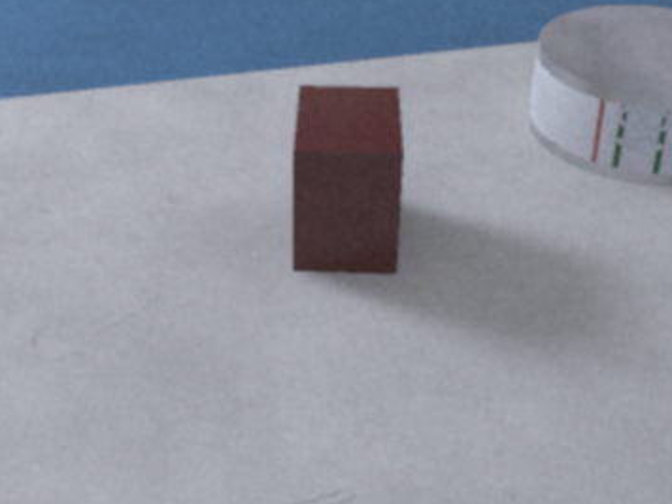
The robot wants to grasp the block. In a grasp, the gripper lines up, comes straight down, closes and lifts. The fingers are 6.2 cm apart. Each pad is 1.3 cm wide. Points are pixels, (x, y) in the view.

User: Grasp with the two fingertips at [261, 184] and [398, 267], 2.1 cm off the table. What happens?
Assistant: It slips out as the fingers close.
